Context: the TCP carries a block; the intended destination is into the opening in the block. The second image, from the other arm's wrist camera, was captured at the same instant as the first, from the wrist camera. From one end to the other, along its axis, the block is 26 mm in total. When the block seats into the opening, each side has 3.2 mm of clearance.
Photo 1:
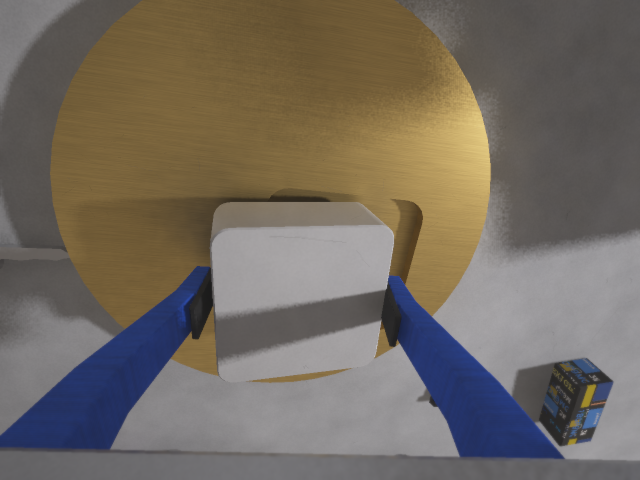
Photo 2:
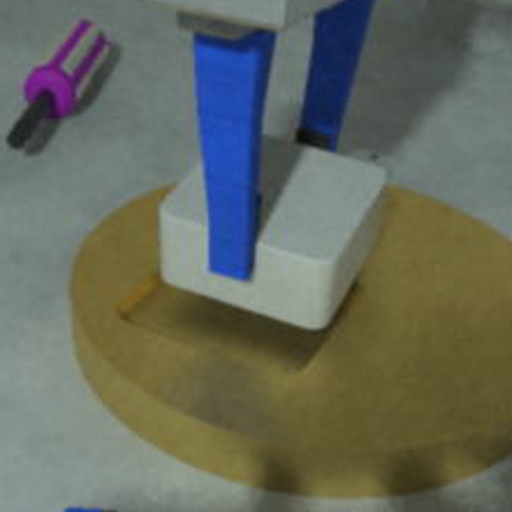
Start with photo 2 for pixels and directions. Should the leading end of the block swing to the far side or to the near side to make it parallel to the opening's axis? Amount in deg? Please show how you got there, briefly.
Leading end at [271, 256]
20 mm back along its center line: [276, 205]
If it were straight, that would be at [277, 202]
The difference has a component of 3.3 px to the near side
At about 1.51 px/mm, that's 3.3 / 1.51 = 2.2 mm
Its rear end leans asin(2.2 / 20) = 6° that way, so its leading end points to the far side
Answer: near side, 6 degrees
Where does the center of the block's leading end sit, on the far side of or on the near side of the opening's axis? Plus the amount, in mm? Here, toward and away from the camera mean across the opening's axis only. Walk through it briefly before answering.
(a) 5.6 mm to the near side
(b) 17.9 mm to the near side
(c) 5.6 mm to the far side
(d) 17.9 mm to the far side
Photo 2: leading end at [271, 256], opening at [244, 298]
Photo 1: leading end at [291, 271], opening at [337, 267]
Let g be the gap along the axis, d the offset away from photo 2's camera, and s the offset to the right in photo 2
s ≈ 7.6 mm
In photo 2 it looks 14.4 mm out along the axis: 0.83 g + 0.55 d - 0.01 s = 14.4
In photo 1 it looks -17.5 mm across the axis (right is positive): -1.0 d + 0.05 s = -17.5
Solving: g = 5.6 mm, d = 17.9 mm
Answer: d
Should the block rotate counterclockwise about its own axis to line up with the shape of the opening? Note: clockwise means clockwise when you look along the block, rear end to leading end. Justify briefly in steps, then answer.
Across its leading end, its midline runs from [193, 232] to [353, 282]
Matched to the opening, that would run from [196, 229] to [350, 285]
So it's rolled about 4° counterclockwise
Answer: no
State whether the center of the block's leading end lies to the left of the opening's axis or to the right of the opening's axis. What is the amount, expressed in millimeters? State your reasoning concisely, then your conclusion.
Leading end at [271, 256], opening at [244, 298]
Gap along the axis ≈ 5.5 mm
Pushed straight in, it lands at [270, 271]
Its miss has a component of 23.3 px right
Scale that way ≈ 3.05 px/mm
Offset = 23.3 / 3.05 = 7.6 mm
Answer: right, 7.6 mm
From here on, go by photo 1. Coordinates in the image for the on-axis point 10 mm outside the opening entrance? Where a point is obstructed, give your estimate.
[341, 279]
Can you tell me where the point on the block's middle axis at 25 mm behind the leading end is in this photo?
[303, 306]
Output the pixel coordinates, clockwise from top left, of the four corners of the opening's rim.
[267, 185], [428, 202], [392, 331], [255, 326]
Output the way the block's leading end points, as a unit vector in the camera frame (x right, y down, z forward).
[-0.23, -0.39, 0.89]
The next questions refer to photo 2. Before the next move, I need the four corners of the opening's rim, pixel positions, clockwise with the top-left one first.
[104, 314], [206, 228], [372, 284], [291, 384]
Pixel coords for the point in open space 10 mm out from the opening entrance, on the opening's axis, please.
[246, 271]
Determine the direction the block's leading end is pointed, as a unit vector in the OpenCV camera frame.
[-0.07, 0.67, 0.74]
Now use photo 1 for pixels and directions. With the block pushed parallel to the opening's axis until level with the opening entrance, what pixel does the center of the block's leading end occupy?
[291, 264]
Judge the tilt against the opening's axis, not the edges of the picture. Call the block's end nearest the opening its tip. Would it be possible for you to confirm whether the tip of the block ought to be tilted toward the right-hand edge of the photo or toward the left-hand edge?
It ought to be tilted toward the right-hand edge.
